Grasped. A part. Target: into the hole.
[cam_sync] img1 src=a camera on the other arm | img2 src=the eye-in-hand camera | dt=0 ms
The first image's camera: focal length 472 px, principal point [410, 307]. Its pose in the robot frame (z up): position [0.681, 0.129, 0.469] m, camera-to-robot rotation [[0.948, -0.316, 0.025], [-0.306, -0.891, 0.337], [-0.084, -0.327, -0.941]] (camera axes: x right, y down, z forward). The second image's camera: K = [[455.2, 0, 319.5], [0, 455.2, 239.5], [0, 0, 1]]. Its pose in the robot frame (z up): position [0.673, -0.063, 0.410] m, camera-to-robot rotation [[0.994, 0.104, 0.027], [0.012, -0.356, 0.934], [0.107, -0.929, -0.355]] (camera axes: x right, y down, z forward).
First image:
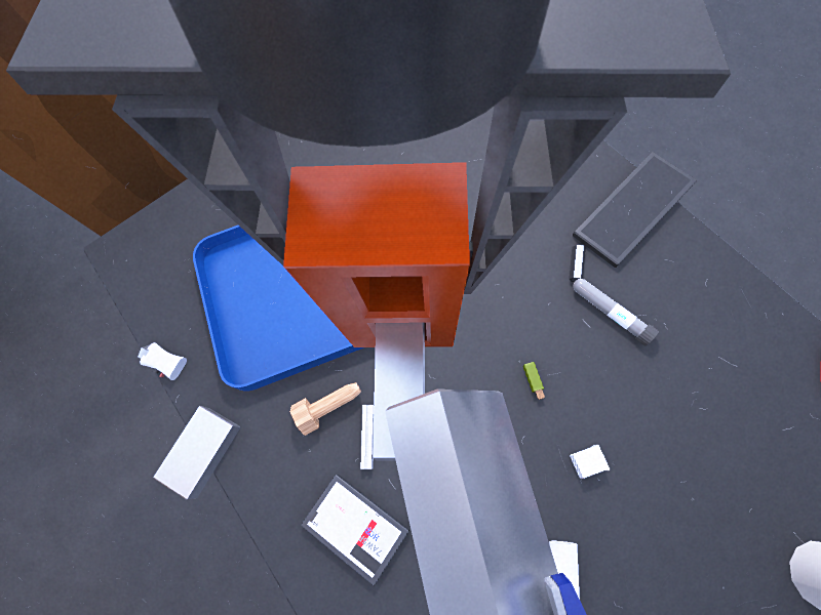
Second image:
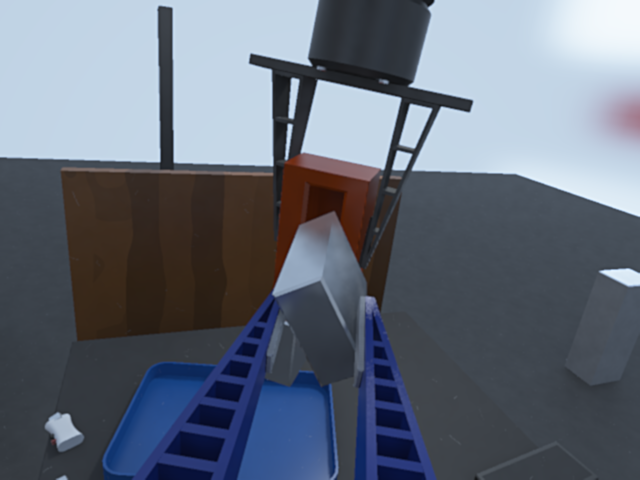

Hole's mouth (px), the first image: [391, 300]
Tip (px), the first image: [447, 398]
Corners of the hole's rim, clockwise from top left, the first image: [348, 279], [421, 278], [424, 316], [368, 316]
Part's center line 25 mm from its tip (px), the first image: [470, 482]
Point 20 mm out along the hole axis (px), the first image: [390, 360]
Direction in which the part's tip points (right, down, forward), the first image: [-0.24, -0.91, 0.34]
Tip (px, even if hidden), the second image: [333, 253]
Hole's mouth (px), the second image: [321, 225]
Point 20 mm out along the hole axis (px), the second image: [308, 237]
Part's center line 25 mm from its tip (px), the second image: [330, 274]
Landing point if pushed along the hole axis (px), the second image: [350, 231]
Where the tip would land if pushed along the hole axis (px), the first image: [445, 299]

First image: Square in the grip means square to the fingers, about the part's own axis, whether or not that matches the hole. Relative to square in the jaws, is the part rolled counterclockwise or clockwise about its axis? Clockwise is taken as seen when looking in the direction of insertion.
Counterclockwise

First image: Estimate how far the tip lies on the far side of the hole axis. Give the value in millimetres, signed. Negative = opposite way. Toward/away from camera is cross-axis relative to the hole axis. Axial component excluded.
-1

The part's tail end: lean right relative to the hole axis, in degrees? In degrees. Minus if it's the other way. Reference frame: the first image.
14

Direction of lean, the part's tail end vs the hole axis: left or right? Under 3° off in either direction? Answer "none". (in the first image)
Right

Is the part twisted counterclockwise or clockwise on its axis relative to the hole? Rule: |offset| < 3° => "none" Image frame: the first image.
Counterclockwise

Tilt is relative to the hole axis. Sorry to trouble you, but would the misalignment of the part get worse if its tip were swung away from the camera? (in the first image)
Yes

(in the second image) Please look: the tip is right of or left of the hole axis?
Right

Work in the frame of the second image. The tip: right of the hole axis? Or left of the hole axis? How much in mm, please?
18 mm right
